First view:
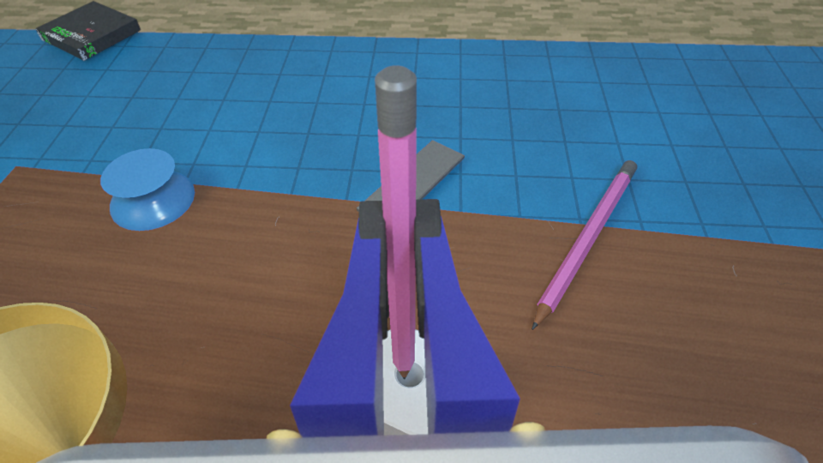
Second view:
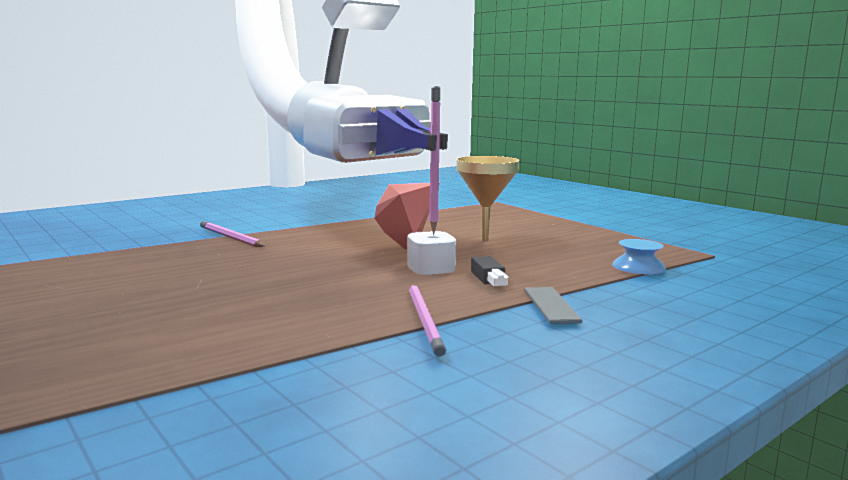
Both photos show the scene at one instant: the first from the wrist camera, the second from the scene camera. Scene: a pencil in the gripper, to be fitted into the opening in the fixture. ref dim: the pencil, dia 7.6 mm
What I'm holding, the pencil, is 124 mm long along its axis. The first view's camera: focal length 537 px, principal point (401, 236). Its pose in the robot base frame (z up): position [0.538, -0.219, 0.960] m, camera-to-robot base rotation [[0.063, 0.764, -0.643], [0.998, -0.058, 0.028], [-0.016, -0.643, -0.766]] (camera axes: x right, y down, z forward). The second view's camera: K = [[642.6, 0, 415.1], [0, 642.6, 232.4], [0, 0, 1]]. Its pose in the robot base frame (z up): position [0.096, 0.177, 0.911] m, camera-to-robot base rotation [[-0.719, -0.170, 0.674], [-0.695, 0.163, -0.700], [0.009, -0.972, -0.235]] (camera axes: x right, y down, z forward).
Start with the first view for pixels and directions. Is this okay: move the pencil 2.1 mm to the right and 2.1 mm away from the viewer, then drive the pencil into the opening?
Yes. It's already straight, so go ahead.
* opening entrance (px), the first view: (410, 373)
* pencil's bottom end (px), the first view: (404, 378)
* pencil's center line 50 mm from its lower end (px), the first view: (402, 301)
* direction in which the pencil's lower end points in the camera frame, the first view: [0.02, 0.64, 0.77]
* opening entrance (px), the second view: (433, 237)
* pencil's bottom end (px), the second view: (433, 235)
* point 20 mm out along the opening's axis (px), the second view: (433, 213)
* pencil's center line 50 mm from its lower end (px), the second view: (434, 177)
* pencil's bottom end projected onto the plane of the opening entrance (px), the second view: (433, 236)
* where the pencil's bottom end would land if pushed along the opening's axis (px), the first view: (404, 378)
